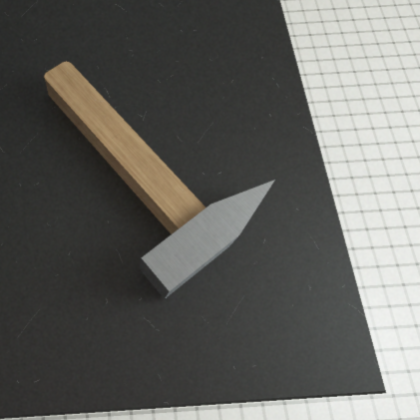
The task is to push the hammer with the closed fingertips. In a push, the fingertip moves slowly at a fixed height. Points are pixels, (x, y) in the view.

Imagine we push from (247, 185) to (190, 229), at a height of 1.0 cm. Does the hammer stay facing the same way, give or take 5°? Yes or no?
Yes
